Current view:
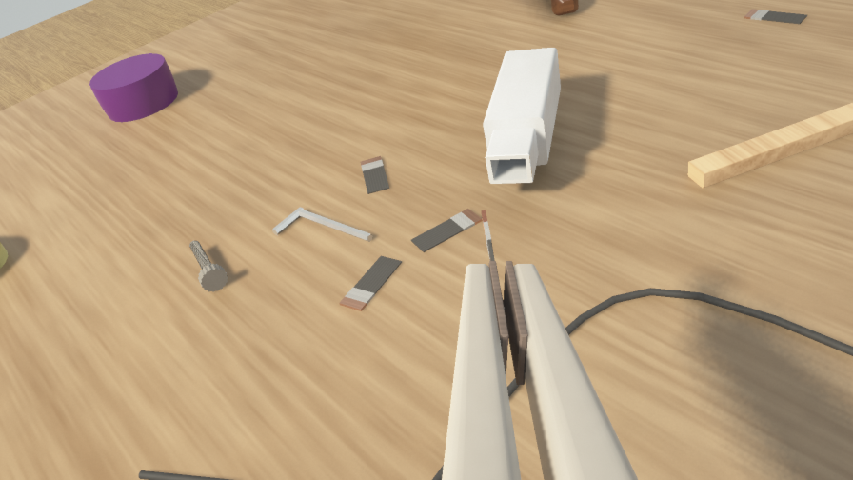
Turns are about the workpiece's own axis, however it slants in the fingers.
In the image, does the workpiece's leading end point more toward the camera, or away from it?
Away
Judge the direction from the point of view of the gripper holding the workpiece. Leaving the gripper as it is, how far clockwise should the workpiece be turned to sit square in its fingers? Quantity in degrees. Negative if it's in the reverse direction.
+9
